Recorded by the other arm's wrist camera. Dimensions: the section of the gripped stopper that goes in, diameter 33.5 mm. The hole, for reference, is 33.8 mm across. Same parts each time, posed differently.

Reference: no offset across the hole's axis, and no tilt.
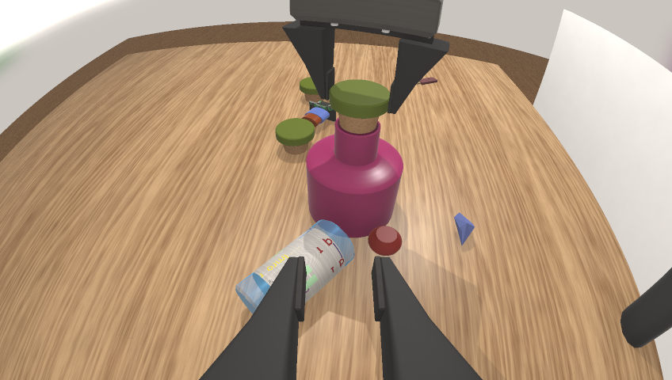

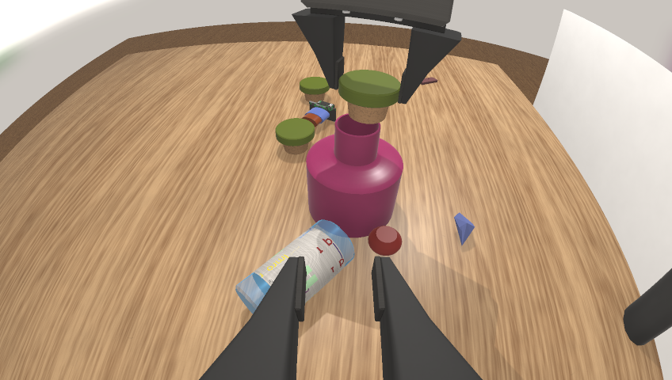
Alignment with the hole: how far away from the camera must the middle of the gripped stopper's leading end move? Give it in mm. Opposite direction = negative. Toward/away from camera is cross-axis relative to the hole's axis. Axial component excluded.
-1.6
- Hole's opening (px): (357, 124)
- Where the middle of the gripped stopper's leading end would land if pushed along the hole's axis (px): (366, 123)
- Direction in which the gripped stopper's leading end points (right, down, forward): [-0.03, 0.71, 0.70]

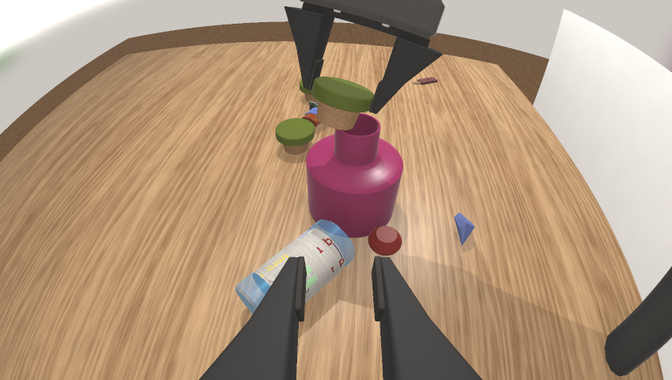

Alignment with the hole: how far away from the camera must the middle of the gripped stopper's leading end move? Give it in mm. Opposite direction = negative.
7.3
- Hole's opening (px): (357, 124)
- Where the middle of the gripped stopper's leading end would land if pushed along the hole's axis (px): (334, 127)
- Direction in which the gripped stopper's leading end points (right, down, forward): [-0.26, 0.79, 0.55]

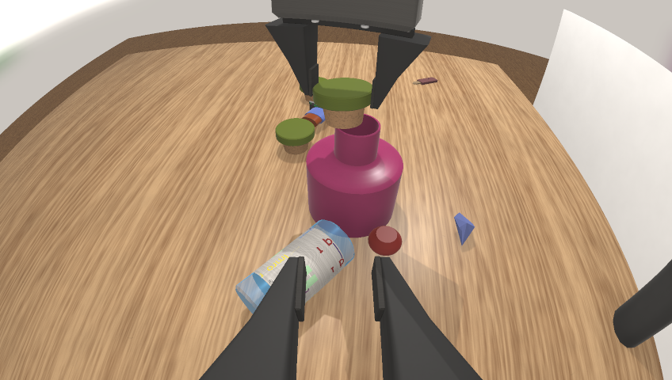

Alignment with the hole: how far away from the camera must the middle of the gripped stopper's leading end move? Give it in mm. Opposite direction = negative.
-0.5
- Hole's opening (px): (357, 124)
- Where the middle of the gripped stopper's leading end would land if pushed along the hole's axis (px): (344, 122)
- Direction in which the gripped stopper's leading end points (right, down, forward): [0.04, 0.78, 0.63]

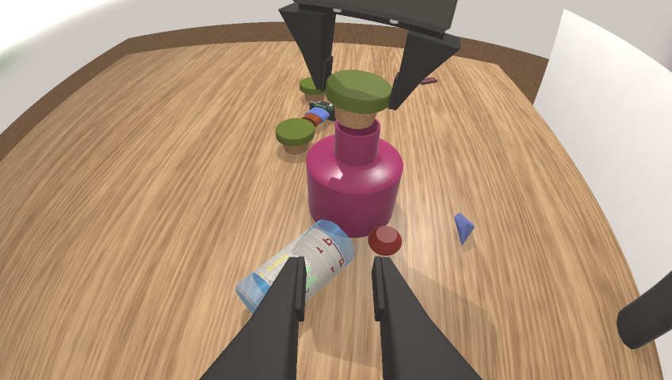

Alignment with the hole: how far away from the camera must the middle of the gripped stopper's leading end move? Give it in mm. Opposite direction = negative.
11.2
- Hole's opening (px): (357, 124)
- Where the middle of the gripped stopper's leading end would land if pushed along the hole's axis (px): (353, 131)
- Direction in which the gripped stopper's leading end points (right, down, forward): [-0.09, 0.67, 0.74]

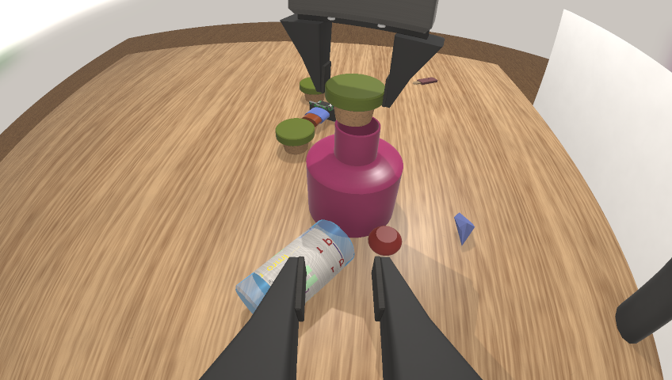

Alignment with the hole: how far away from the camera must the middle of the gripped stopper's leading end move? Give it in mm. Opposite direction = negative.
-5.7
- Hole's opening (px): (357, 124)
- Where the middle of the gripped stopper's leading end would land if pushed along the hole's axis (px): (353, 119)
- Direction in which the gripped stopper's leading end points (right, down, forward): [-0.03, 0.71, 0.71]

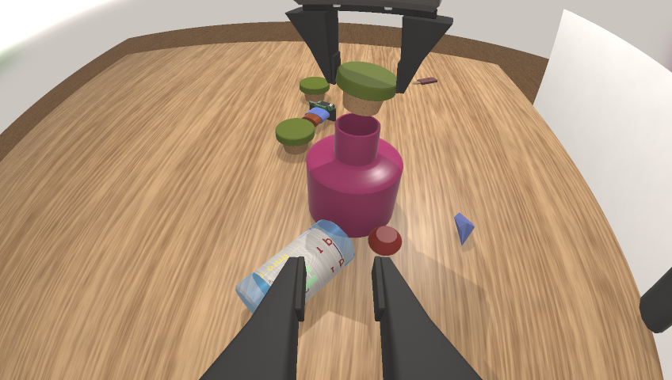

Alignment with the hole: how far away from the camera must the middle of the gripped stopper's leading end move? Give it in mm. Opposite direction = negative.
-5.4
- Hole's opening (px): (357, 124)
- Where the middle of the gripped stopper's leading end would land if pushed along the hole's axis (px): (359, 120)
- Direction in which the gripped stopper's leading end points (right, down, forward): [-0.15, 0.68, 0.72]

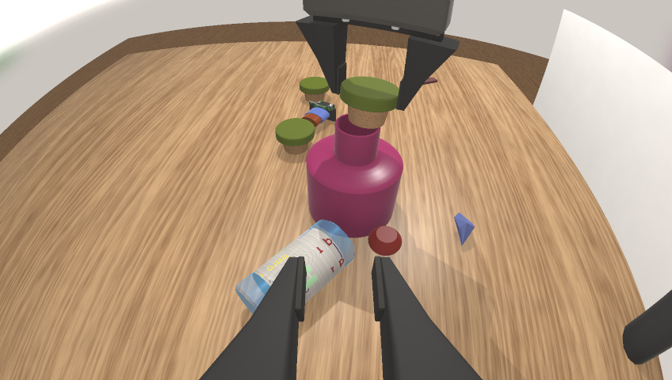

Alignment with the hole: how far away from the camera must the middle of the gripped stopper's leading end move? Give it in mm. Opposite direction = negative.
-3.9
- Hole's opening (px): (357, 124)
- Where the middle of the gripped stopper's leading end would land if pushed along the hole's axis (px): (366, 122)
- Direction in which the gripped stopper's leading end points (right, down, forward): [-0.07, 0.75, 0.66]
